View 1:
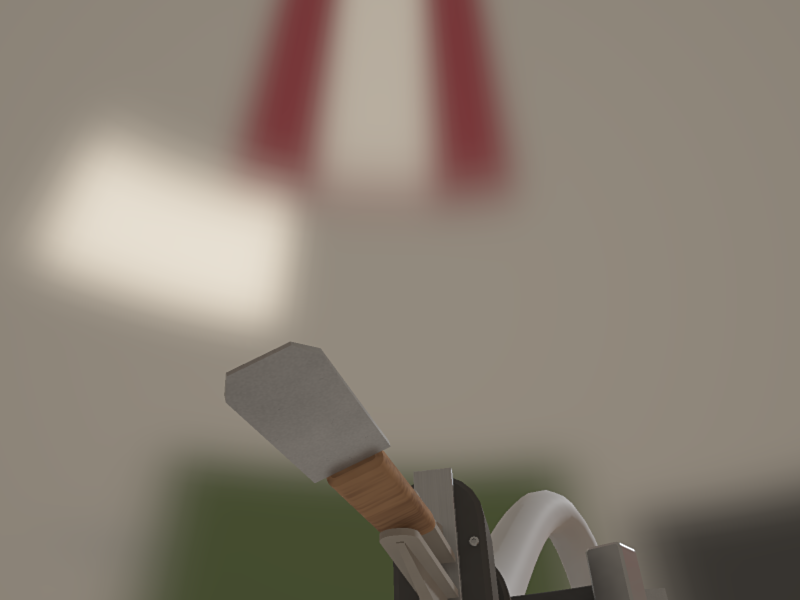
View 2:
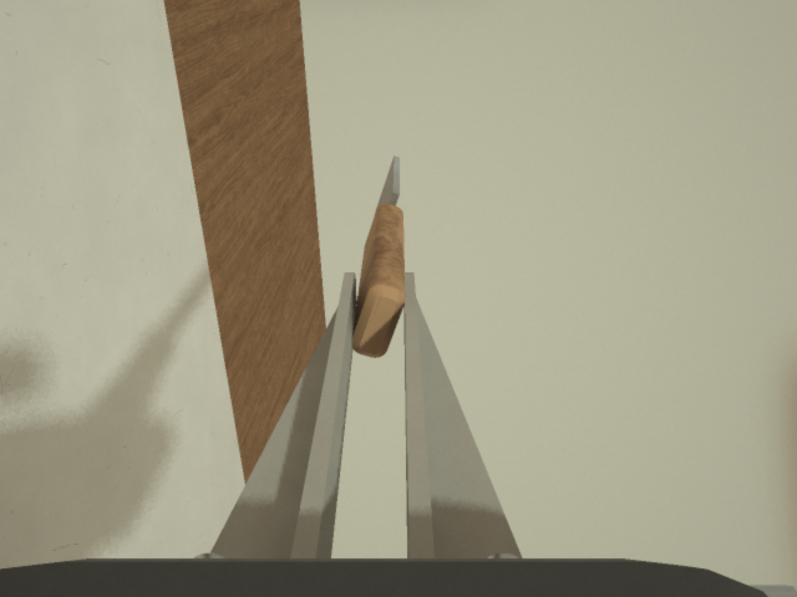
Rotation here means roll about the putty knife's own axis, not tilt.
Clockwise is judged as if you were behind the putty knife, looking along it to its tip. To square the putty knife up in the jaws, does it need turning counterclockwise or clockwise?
counterclockwise
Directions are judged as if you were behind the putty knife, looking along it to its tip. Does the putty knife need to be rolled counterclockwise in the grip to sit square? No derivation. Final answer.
yes
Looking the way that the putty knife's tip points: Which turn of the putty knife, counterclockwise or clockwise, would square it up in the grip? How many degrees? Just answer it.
19° counterclockwise
